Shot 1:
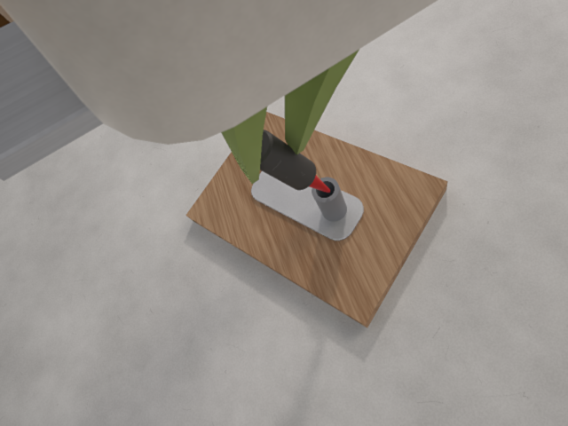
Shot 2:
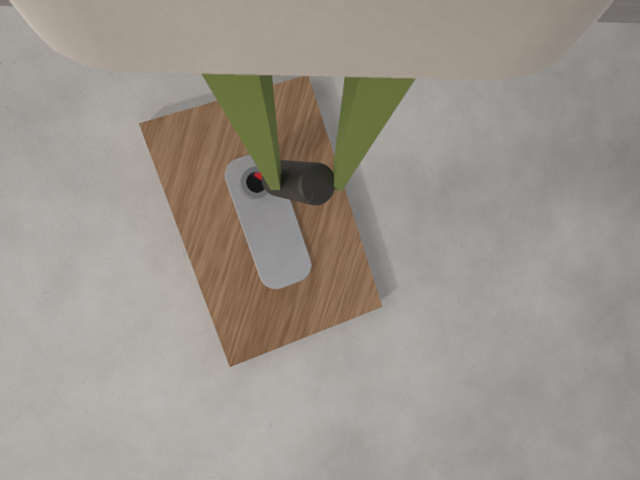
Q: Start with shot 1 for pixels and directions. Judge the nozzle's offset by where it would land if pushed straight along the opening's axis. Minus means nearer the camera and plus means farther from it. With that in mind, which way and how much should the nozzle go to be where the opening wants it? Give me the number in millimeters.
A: +3.1 mm

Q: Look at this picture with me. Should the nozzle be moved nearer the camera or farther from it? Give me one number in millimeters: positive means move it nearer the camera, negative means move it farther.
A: -3.1 mm

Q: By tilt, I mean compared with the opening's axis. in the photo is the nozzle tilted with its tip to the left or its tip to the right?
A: right

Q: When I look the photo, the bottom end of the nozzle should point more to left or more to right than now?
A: left

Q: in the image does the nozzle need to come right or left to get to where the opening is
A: left

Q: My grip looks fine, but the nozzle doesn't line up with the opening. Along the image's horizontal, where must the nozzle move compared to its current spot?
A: To the left of it.

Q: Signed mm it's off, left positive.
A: -1.4 mm
